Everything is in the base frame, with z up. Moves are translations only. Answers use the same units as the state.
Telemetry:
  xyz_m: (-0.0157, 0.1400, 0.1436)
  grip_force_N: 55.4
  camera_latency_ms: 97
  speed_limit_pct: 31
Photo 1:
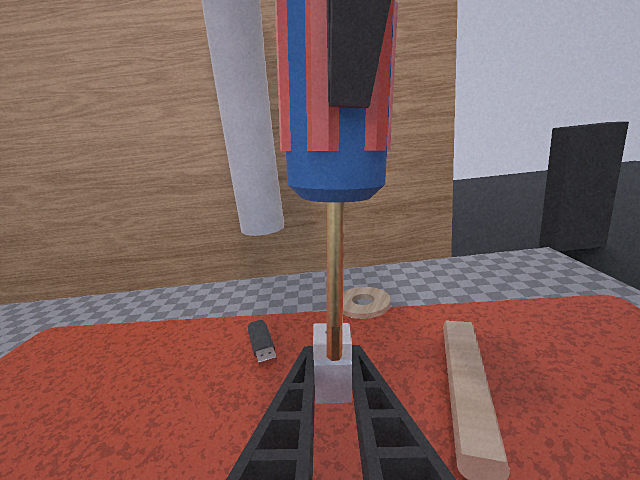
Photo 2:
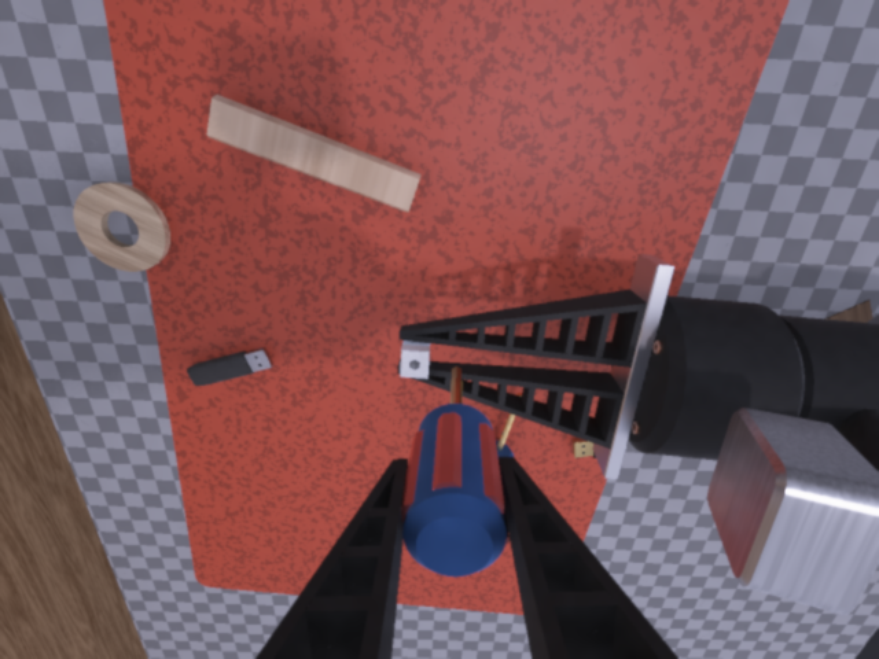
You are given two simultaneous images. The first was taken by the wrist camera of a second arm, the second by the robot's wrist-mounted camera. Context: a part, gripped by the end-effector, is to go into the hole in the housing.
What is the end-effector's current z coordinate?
0.1436 m
